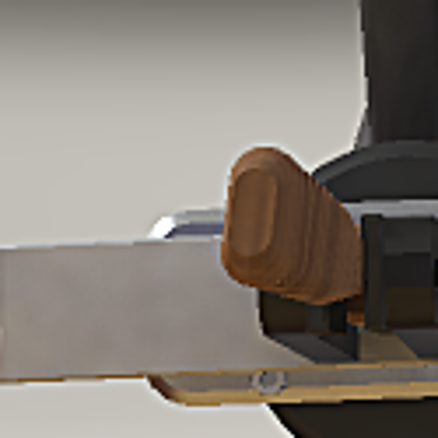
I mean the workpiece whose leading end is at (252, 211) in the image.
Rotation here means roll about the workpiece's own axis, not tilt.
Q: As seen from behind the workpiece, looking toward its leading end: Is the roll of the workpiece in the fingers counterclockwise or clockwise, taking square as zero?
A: Counterclockwise
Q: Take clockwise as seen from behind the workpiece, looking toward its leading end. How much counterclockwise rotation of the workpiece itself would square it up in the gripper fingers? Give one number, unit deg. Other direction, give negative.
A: -9
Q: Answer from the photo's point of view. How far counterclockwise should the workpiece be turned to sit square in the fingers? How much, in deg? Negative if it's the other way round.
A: +9
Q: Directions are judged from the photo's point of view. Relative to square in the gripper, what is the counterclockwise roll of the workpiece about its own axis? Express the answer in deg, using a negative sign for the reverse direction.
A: -9
